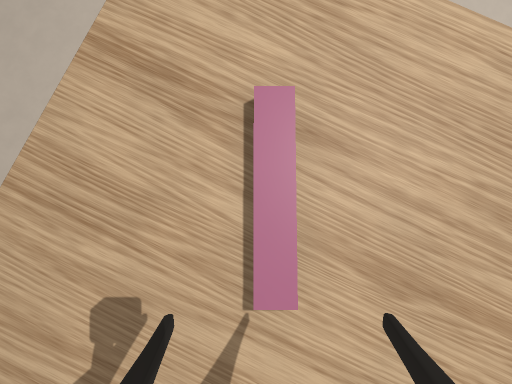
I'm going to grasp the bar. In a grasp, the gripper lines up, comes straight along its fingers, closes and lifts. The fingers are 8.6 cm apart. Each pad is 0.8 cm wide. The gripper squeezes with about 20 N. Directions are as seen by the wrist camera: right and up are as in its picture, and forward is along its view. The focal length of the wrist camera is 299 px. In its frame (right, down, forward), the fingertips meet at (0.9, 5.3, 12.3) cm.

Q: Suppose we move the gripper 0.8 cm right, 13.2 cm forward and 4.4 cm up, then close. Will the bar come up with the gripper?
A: No.

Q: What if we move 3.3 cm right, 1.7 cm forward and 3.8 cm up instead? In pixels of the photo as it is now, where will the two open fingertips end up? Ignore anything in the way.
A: (255, 223) and (438, 222)

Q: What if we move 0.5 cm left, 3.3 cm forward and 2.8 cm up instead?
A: (181, 239) and (346, 239)
